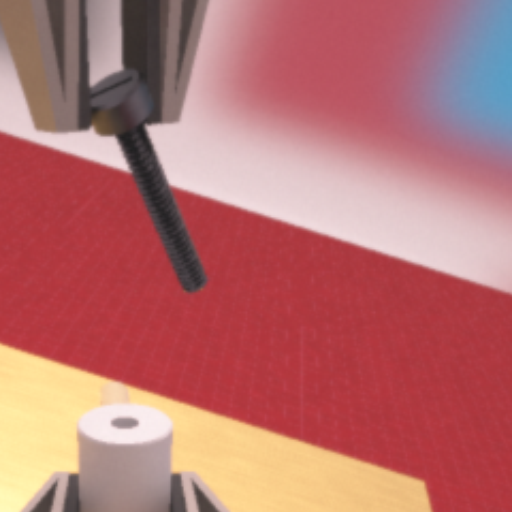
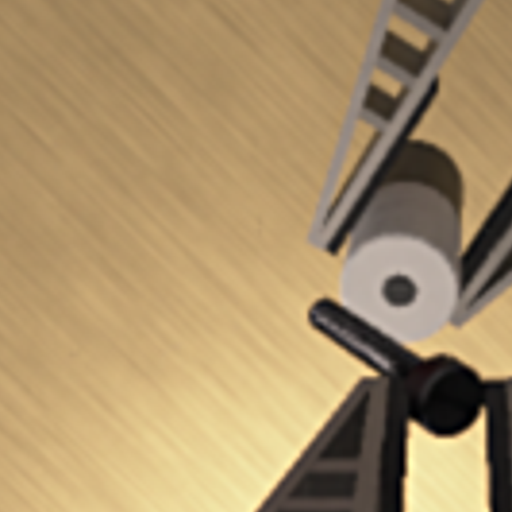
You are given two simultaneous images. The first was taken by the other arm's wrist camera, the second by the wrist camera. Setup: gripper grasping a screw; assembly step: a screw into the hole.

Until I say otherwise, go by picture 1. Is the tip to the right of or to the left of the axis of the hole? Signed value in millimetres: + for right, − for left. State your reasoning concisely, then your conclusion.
Tip at (195, 284), hole at (124, 422)
Gap along the axis ≈ 23.2 mm
Pushed straight in, it lands at (188, 430)
Its miss has a component of 63.6 px right
Scale that way ≈ 6.24 px/mm
Offset = 63.6 / 6.24 = 10.2 mm
Answer: 10.2
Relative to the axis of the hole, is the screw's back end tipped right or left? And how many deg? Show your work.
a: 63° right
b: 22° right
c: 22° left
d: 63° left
Tip at (195, 284)
20 mm back along its center line: (143, 162)
If it were straight, that would be at (202, 130)
The difference has a component of 59.1 px left
At about 7.9 px/mm, that's 59.1 / 7.9 = 7.5 mm
Its back end leans asin(7.5 / 20) = 22° that way, so its tip points right
Answer: c
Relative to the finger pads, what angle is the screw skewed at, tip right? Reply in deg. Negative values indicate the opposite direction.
30
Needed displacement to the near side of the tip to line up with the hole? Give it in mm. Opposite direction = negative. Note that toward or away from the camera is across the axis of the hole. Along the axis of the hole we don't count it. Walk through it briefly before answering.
Picture 1: tip at (195, 284), hole at (124, 422)
Picture 2: tip at (323, 313), hole at (399, 291)
Let g be the gap along the axis, d the offset away from picture 1's camera, and s the offset to the right in picture 1
s ≈ 10.2 mm
In picture 1 it looks 19.8 mm out along the axis: 0.9 g + 0.43 d - 0.02 s = 19.8
In picture 2 it looks 3.7 mm out along the axis: 0.41 g + 0.82 d - 0.4 s = 3.7
Solving: g = 23.2 mm, d = -2.1 mm
Answer: -2.1
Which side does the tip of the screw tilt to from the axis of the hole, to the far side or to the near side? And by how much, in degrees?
Far side, 23°
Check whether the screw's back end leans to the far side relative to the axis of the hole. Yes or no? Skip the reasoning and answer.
No
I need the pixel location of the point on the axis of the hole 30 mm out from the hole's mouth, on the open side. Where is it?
(124, 231)
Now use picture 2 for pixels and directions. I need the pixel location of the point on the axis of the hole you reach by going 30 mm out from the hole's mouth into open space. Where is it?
(384, 403)
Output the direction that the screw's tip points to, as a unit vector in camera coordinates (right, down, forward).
[-0.50, -0.34, 0.79]
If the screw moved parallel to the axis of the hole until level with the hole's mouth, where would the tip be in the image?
(342, 235)
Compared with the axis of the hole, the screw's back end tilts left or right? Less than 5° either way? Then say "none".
Right
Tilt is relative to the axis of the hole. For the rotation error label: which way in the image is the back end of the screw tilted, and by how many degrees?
Right, 29°
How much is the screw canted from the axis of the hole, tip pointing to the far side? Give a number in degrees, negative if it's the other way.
13
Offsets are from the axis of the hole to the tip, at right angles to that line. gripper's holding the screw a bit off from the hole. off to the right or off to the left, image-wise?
to the left
